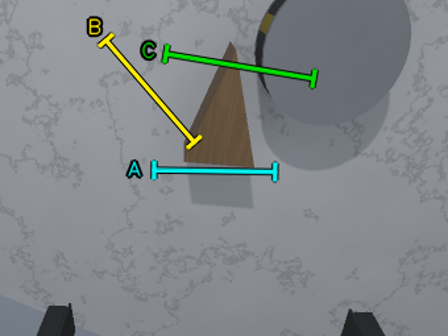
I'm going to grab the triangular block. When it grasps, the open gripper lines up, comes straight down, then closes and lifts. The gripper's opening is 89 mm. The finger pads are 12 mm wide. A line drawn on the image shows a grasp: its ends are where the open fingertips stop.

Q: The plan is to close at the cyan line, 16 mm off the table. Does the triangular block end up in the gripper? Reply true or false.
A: false
